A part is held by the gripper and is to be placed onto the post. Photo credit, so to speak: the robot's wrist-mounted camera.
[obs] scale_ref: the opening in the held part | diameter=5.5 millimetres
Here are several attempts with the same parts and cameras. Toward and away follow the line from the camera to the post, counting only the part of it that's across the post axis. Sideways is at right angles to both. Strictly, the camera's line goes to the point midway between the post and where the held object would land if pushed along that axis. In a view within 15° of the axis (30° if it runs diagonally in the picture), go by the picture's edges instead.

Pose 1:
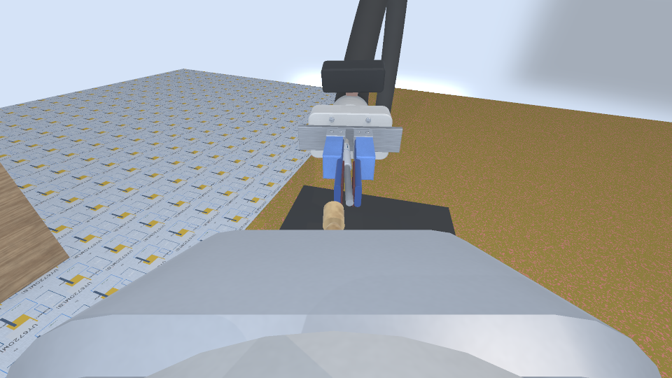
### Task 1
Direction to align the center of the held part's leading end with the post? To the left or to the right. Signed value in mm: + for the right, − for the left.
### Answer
10.1
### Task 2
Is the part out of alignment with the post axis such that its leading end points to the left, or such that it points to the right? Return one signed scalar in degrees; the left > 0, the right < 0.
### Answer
0.0
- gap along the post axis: 10.2 mm

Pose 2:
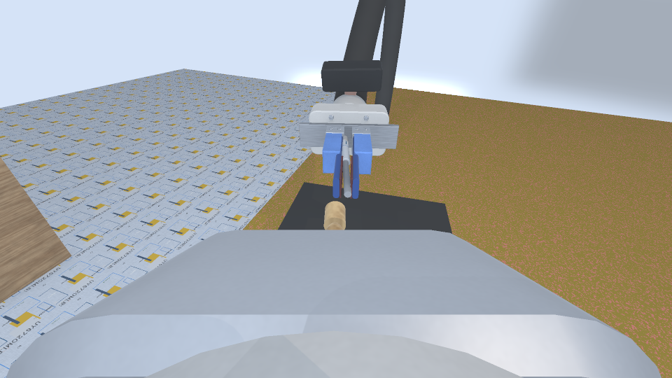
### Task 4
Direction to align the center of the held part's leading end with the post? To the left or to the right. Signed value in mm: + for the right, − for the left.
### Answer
8.5
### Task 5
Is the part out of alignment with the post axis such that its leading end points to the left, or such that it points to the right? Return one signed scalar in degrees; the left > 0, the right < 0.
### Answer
-1.3
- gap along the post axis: 22.9 mm

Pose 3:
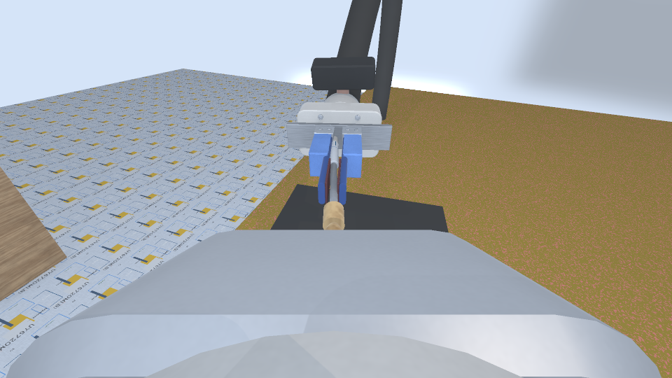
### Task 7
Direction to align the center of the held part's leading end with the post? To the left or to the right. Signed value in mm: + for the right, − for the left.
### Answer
0.0
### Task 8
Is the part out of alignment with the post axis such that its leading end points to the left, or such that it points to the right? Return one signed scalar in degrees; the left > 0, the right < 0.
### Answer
0.0
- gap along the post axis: 8.7 mm

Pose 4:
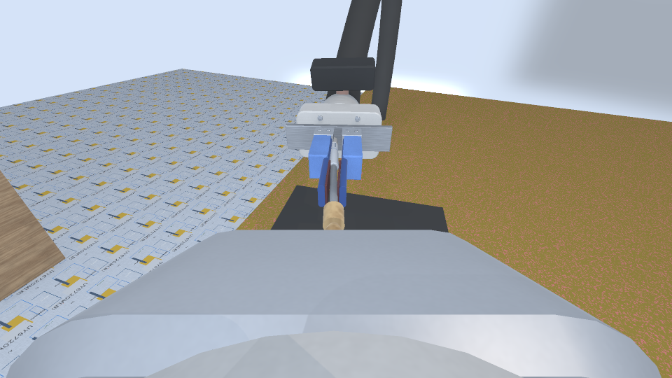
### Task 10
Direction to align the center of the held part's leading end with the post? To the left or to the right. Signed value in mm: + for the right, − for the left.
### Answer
0.0
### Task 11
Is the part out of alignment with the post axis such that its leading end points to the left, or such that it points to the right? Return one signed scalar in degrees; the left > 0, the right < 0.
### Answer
-0.2
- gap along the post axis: 5.7 mm

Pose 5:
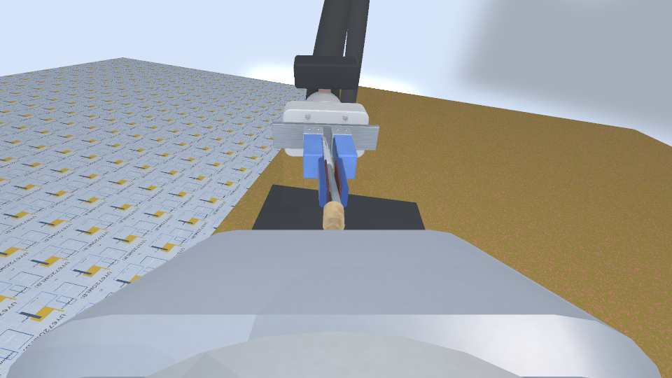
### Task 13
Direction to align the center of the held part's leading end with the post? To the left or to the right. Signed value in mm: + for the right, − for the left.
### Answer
2.8
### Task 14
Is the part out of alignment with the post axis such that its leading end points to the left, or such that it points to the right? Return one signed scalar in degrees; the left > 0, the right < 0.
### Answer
-7.5
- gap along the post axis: 5.3 mm

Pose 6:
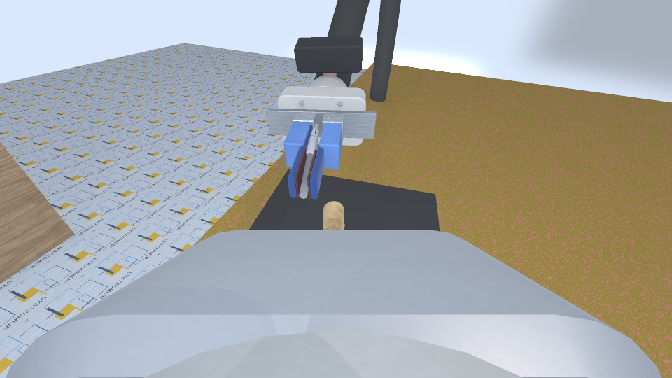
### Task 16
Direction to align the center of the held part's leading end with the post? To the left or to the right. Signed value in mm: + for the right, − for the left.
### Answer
-19.1
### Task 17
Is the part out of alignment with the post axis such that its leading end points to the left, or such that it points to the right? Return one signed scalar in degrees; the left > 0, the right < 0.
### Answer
0.8
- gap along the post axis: 5.6 mm

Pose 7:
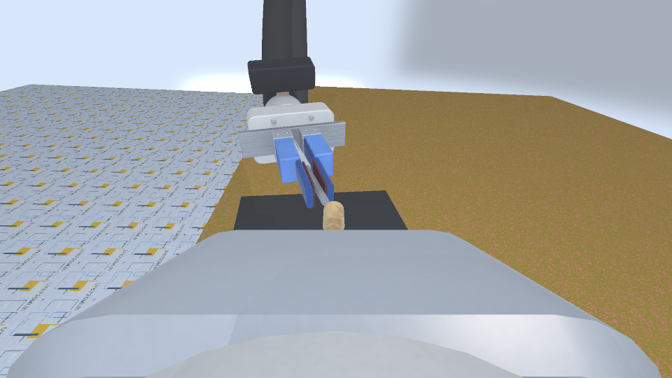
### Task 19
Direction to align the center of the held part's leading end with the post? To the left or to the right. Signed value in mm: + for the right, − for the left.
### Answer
-2.2
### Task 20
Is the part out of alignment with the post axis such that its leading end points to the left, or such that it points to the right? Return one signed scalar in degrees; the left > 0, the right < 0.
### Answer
-18.2
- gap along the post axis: 8.8 mm

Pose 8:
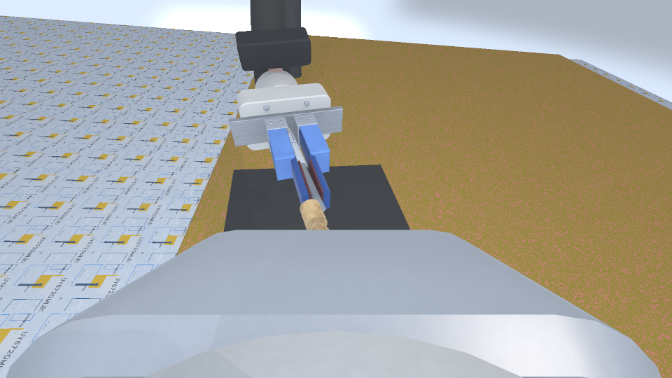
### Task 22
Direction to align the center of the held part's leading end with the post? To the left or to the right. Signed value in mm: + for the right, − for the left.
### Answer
6.0
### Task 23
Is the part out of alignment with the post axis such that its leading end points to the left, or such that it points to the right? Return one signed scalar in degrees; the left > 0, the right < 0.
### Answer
-0.8
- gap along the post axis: 2.0 mm
